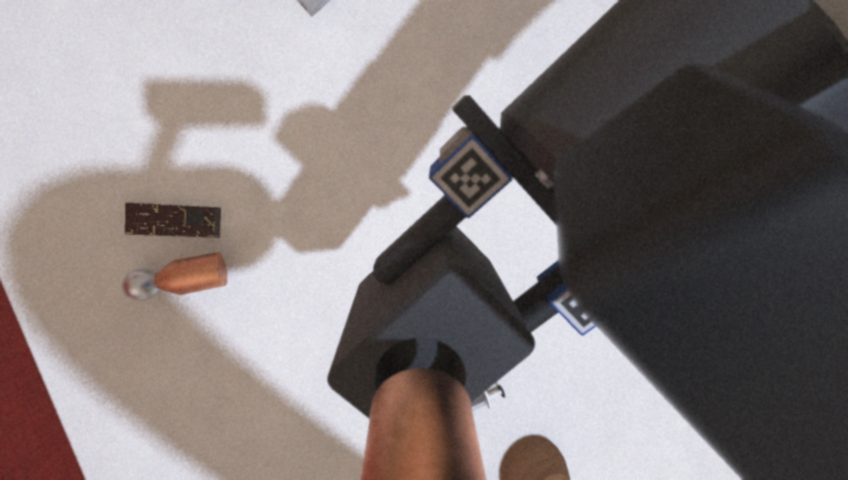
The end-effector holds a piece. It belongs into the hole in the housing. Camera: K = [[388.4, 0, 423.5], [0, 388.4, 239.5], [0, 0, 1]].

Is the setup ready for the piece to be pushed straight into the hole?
Yes. It's lined up and straight, so slide it straight in.
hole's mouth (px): (420, 378)
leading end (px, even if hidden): (421, 410)
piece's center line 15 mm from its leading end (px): (422, 461)
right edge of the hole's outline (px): (466, 376)
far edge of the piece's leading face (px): (422, 448)
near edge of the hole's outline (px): (419, 337)
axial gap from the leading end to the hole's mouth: 12.4 mm
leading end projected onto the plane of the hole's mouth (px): (420, 378)
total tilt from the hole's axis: 0 deg
